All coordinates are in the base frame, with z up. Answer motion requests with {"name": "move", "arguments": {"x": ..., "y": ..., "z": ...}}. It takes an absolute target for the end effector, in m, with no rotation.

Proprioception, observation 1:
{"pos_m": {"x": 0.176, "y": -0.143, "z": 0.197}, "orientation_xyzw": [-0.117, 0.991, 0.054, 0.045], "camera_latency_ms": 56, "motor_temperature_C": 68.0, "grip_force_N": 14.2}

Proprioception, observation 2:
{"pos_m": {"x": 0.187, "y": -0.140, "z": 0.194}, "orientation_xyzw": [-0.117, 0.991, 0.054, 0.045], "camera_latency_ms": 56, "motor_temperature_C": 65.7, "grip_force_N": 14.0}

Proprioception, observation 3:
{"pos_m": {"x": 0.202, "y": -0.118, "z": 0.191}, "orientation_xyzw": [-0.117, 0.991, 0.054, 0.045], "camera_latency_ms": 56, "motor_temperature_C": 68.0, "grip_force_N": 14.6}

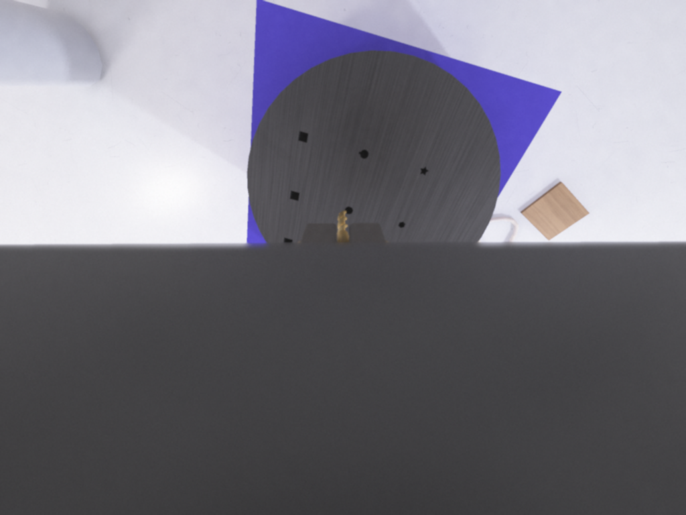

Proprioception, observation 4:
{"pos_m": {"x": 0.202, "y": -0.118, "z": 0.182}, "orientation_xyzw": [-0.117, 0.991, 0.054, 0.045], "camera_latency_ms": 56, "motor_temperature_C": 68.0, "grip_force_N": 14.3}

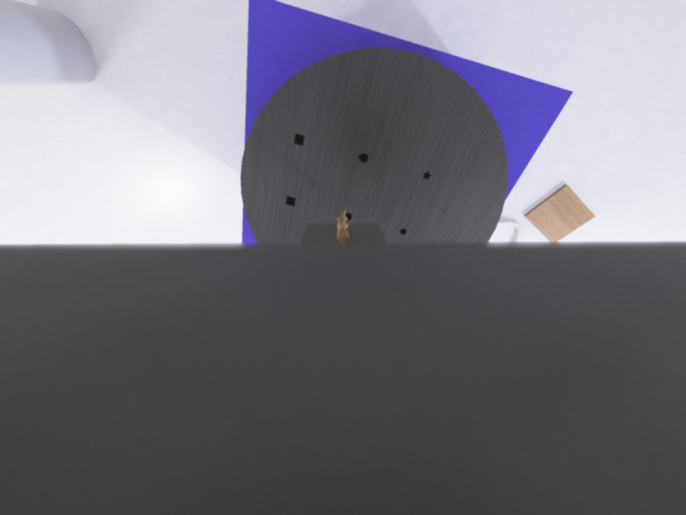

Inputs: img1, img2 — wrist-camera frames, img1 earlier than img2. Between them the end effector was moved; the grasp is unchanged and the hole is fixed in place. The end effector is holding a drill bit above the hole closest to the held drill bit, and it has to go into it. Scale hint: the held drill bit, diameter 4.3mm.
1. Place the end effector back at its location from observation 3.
{"name": "move", "arguments": {"x": 0.202, "y": -0.118, "z": 0.191}}
